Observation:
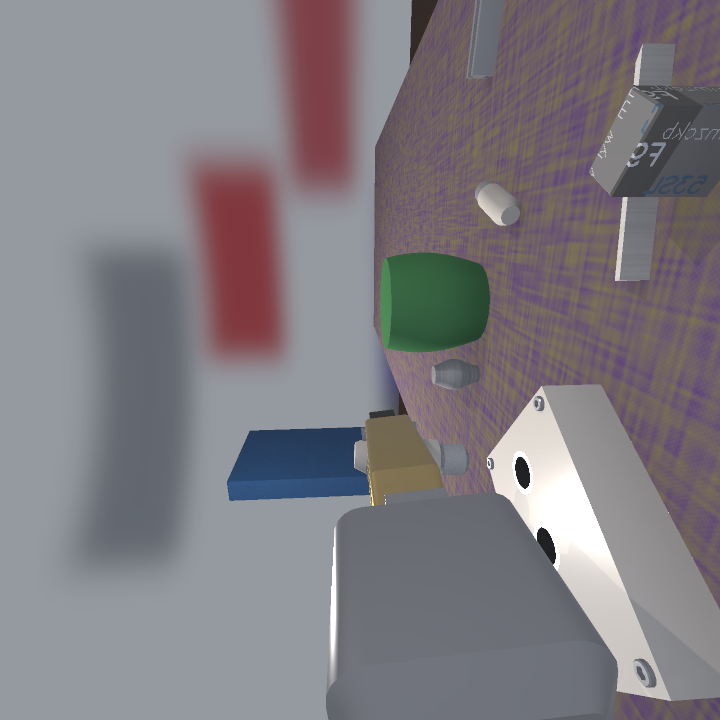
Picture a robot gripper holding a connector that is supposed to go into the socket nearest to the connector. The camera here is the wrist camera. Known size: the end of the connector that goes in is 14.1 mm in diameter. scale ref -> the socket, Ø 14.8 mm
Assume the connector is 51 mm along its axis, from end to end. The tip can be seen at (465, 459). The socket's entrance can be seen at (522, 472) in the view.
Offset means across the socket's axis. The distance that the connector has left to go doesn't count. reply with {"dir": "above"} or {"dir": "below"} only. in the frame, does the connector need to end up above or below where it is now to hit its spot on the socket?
{"dir": "below"}

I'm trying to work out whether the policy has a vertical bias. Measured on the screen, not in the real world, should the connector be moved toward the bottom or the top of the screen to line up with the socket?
Bottom

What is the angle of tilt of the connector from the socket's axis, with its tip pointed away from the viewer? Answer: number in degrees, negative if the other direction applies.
2

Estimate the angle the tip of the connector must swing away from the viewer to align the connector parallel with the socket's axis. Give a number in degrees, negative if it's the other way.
-2

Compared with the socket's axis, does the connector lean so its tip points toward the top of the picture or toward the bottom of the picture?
down

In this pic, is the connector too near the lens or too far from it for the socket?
Too near

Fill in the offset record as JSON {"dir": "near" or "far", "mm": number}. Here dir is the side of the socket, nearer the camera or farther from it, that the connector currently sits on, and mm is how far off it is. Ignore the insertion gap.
{"dir": "near", "mm": 8}

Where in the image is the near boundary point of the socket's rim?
(529, 472)

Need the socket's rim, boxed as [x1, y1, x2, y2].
[515, 456, 530, 488]

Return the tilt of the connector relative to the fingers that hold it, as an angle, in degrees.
89 degrees

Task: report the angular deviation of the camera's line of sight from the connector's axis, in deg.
71 degrees

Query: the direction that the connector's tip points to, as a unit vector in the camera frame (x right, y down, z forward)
[1.00, 0.06, 0.06]

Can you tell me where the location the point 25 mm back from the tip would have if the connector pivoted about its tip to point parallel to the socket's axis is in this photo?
(411, 461)

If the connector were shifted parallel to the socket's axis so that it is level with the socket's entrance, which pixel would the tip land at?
(527, 457)
